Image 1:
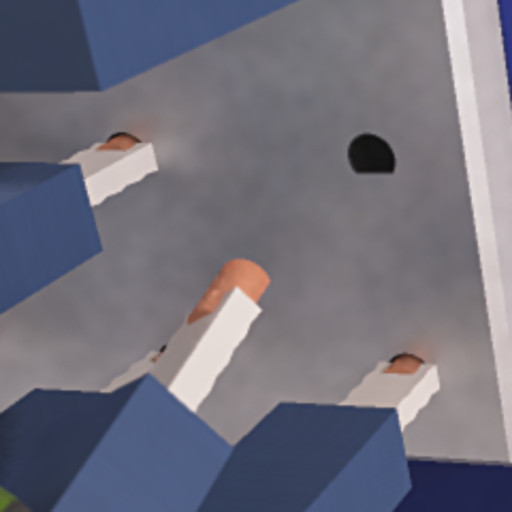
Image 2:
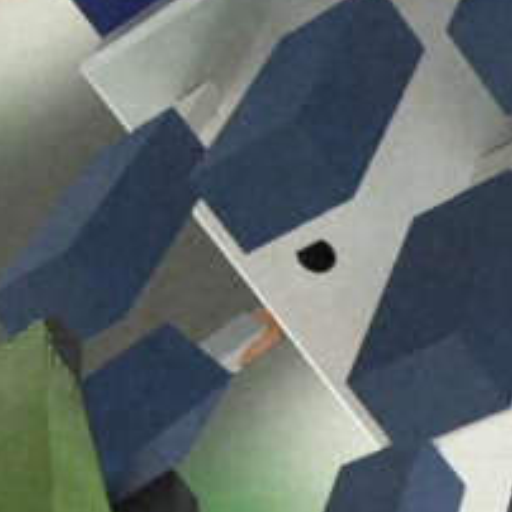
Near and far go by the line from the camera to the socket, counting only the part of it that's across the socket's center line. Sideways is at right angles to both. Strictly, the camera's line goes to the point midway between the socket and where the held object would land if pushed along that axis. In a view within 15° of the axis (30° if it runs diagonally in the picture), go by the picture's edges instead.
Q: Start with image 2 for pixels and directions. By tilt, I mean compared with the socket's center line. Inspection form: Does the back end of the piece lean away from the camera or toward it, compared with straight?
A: The back end leans 7° toward the camera.

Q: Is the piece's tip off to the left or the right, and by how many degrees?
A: The right, 14°

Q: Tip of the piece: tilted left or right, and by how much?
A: Right by 14°

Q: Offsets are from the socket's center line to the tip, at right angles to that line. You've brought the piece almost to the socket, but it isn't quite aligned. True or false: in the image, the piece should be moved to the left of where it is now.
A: False

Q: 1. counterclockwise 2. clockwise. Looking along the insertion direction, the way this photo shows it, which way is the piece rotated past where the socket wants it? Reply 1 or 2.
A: 1

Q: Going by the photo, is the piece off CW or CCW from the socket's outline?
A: It's off 28° CCW.

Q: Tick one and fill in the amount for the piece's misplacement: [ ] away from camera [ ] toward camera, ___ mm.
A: Toward camera, 5 mm

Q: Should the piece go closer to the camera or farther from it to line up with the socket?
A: Farther

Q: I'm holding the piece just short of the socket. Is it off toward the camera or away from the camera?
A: It's off toward the camera.
